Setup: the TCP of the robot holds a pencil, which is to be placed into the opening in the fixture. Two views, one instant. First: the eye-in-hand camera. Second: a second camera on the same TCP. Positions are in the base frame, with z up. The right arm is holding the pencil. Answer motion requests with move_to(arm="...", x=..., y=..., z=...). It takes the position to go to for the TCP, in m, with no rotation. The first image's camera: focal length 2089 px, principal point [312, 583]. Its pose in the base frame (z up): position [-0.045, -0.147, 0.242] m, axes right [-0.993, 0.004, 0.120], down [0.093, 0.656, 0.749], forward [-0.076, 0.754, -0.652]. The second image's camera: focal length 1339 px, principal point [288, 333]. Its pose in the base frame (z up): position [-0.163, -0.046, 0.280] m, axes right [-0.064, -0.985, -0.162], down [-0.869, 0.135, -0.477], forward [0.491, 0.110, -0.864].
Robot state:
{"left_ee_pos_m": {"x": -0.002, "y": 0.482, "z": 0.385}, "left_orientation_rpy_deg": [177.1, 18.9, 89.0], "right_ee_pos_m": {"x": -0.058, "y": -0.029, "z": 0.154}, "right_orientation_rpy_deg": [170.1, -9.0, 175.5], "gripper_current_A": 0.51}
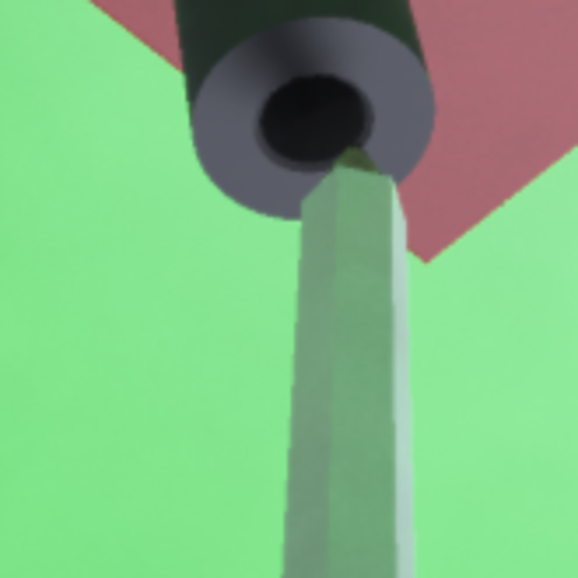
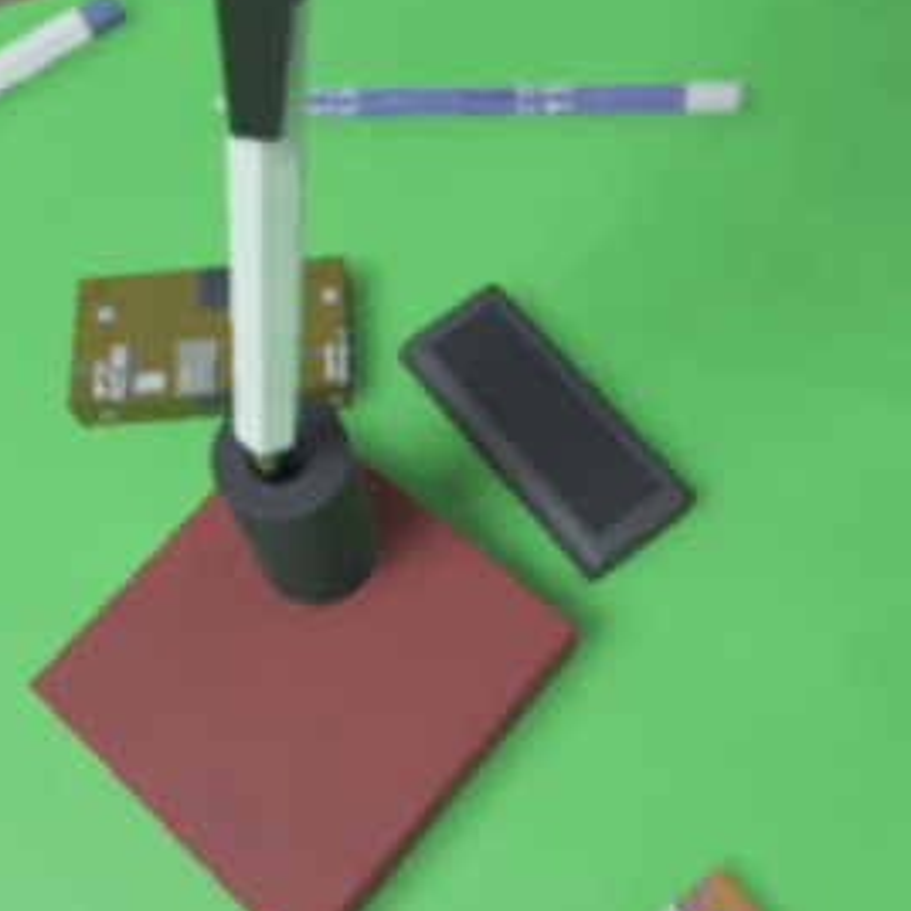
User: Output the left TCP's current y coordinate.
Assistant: 0.482
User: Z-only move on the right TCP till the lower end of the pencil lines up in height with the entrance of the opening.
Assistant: move_to(arm="right", x=-0.058, y=-0.029, z=0.153)
